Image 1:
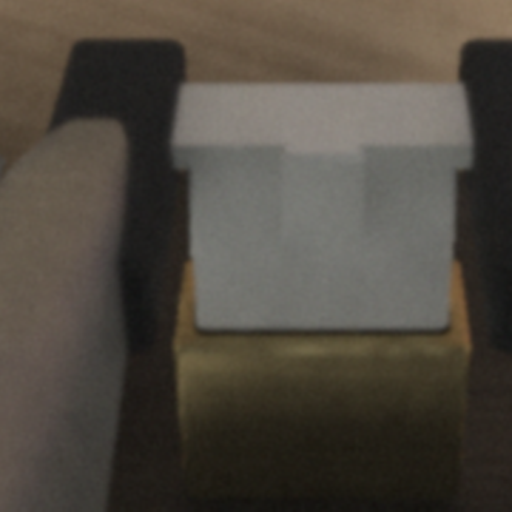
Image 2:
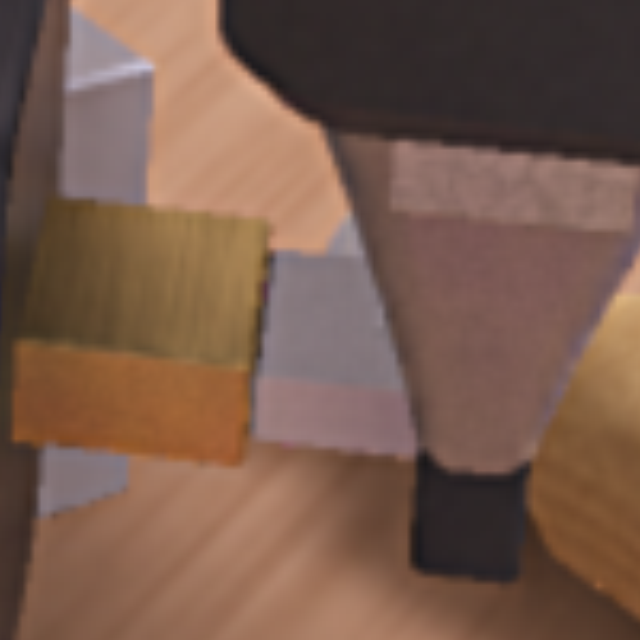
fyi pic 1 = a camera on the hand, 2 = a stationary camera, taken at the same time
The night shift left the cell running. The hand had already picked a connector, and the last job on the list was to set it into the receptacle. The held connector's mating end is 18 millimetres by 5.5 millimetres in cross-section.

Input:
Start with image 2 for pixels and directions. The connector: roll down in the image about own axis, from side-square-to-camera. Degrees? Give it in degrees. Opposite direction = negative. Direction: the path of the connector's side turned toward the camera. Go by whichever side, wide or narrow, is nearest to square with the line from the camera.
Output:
31
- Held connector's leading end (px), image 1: (322, 299)
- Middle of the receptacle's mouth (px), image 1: (322, 301)
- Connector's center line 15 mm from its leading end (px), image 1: (322, 142)
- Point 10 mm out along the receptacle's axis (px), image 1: (322, 199)
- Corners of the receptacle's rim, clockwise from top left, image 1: (199, 268), (445, 268), (452, 335), (191, 335)
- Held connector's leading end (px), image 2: (260, 341)
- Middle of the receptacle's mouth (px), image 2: (258, 341)
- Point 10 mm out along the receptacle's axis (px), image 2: (399, 357)
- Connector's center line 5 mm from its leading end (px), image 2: (330, 349)
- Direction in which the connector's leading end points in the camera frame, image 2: [-0.99, -0.09, 0.14]
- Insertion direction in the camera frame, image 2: [-0.99, -0.09, 0.14]
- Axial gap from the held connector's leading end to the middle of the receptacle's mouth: 0.2 mm
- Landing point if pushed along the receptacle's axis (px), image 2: (258, 341)
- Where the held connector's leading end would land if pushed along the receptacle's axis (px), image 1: (322, 301)
